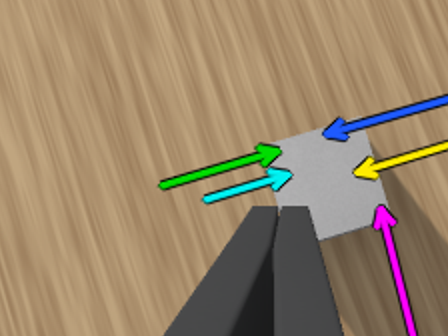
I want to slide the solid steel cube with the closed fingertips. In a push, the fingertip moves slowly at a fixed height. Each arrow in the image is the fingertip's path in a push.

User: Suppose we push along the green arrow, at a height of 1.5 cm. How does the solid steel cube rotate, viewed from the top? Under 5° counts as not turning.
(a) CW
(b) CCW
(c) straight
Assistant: a
